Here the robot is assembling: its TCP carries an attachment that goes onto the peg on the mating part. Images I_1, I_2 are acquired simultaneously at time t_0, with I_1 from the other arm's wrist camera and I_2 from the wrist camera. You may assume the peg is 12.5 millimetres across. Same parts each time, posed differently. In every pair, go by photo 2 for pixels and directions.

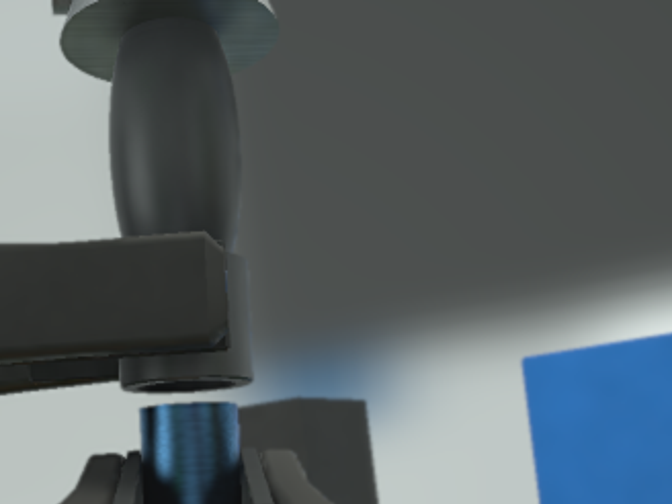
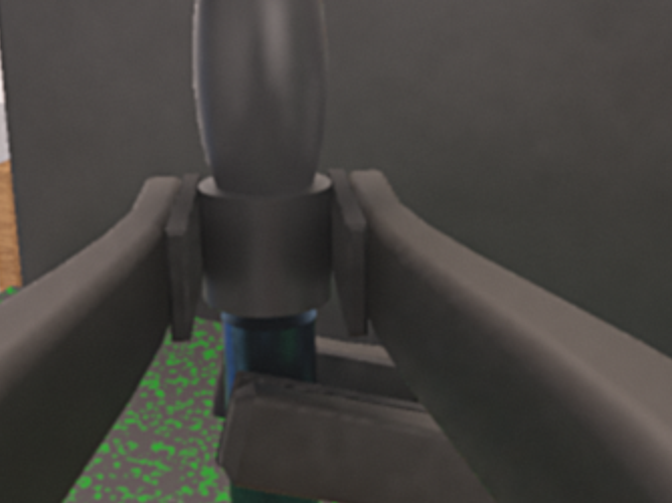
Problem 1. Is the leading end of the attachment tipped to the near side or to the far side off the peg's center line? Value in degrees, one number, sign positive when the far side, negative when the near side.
0
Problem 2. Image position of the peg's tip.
(268, 313)

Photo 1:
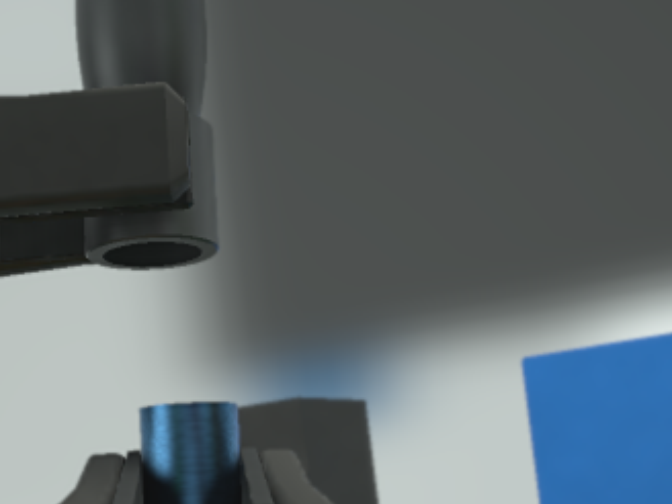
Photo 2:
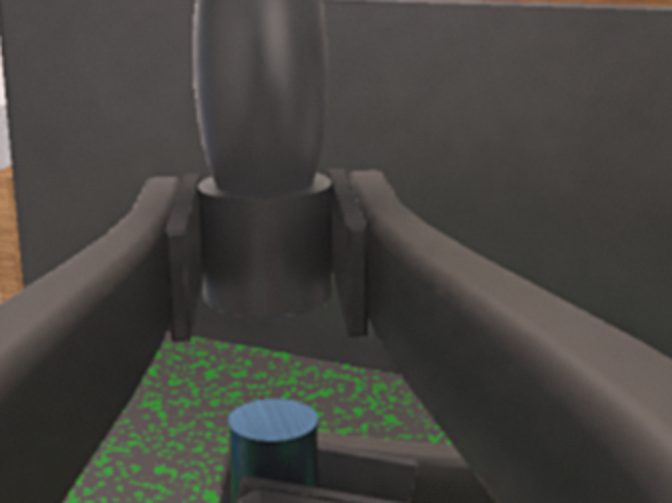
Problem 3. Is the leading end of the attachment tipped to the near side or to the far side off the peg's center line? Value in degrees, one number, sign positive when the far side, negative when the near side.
0
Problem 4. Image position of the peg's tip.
(272, 418)

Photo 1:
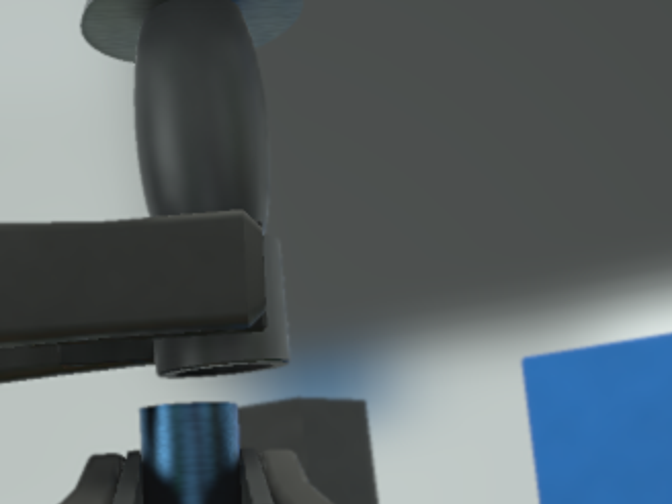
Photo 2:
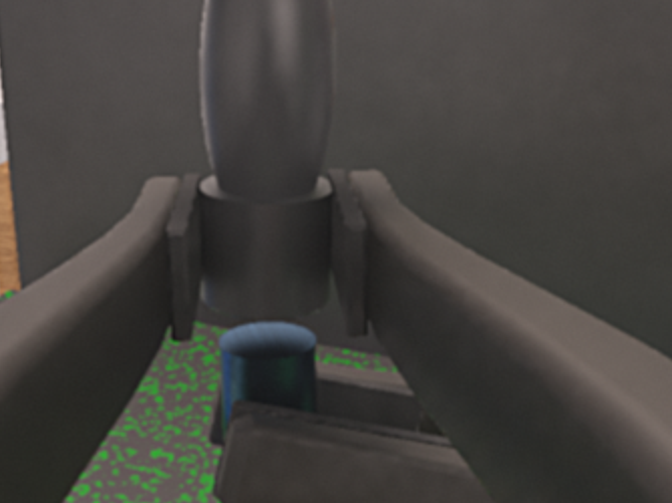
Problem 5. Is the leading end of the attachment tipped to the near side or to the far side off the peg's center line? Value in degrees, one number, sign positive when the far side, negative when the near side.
2
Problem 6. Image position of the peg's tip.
(267, 340)
